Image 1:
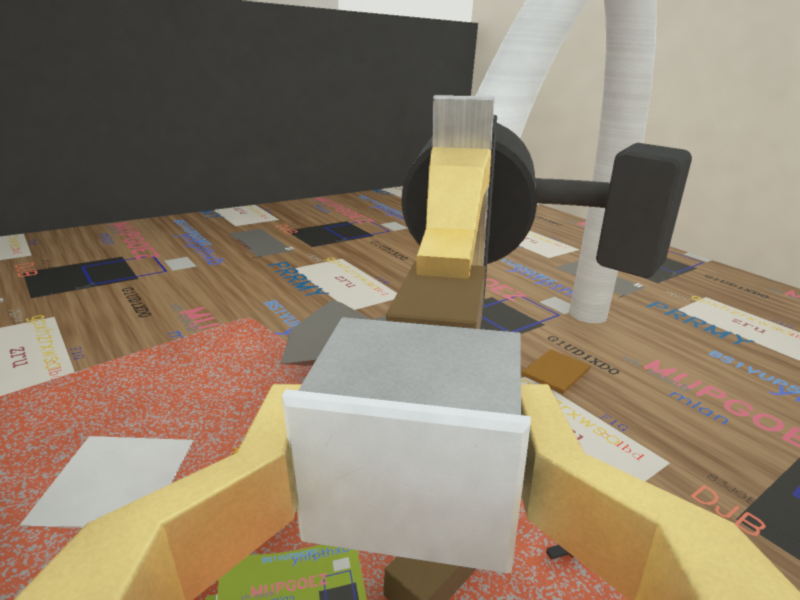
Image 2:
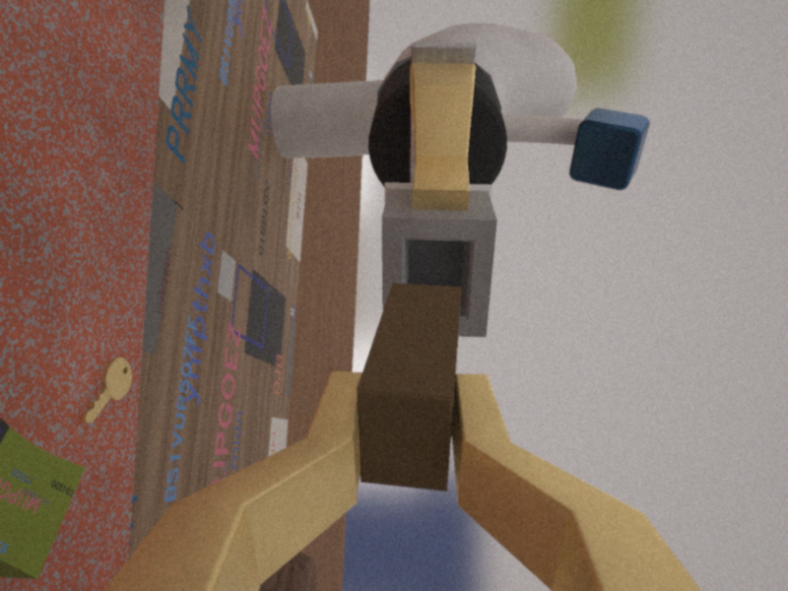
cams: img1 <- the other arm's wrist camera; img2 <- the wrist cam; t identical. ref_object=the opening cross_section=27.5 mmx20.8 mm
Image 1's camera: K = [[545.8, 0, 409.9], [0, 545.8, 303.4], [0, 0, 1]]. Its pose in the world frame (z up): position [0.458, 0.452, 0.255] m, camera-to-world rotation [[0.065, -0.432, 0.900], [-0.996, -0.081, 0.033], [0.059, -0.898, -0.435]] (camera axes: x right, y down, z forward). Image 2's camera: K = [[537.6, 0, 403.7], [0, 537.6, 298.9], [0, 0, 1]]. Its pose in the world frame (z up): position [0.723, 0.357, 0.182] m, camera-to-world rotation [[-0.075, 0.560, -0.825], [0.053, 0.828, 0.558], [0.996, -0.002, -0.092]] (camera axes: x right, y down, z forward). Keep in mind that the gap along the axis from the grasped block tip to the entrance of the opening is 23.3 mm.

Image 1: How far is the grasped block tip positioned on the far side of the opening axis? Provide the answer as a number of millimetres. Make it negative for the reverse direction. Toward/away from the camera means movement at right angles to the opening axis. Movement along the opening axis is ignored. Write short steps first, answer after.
Image 1: leading end at (429, 348), opening at (427, 387)
Image 2: leading end at (425, 324), opening at (436, 280)
Let g be the gap along the axis, d the offset away from image 1's camera, and s the offset to the right in image 1
s ≈ -2.3 mm
In image 1 it looks 10.9 mm out along the axis: 0.6 g - 0.8 d - 0.01 s = 10.9
In image 2 it looks -3.4 mm across the axis (right is positive): -0.99 d - 0.15 s = -3.4
Solving: g = 23.2 mm, d = 3.8 mm
So: 3.8

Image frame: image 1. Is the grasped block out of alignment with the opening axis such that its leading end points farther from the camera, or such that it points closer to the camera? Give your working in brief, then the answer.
Leading end at (429, 348)
50 mm back along its center line: (448, 288)
If it were straight, that would be at (448, 278)
The difference has a component of 9.5 px farther from the camera
At about 2.41 px/mm, that's 9.5 / 2.41 = 3.9 mm
Its rear end leans asin(3.9 / 50) = 4° that way, so its leading end points closer to the camera
So: closer

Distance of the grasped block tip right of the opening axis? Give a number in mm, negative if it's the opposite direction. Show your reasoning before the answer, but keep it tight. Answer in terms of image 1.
Leading end at (429, 348), opening at (427, 387)
Gap along the axis ≈ 23.3 mm
Pushed straight in, it lands at (416, 396)
Its miss has a component of 9.0 px left
Scale that way ≈ 3.96 px/mm
Offset = 9.0 / 3.96 = 2.3 mm
So: -2.3

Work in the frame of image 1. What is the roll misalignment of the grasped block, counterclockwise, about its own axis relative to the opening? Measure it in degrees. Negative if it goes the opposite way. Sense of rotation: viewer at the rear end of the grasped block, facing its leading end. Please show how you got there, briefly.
Across its leading end, its midline runs from (387, 344) to (472, 352)
Matched to the opening, that would run from (387, 344) to (472, 352)
So it's rolled about 0°
So: 0

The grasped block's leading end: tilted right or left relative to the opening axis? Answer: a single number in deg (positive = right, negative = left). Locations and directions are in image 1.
-1

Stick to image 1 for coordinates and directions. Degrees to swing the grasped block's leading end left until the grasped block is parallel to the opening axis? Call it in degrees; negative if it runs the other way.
-1
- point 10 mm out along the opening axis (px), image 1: (433, 365)
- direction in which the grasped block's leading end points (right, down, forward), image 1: [-0.18, 0.38, -0.91]
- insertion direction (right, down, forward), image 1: [-0.17, 0.45, -0.88]
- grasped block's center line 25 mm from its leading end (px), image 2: (416, 373)
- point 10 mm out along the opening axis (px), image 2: (436, 294)
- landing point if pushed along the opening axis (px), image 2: (426, 288)
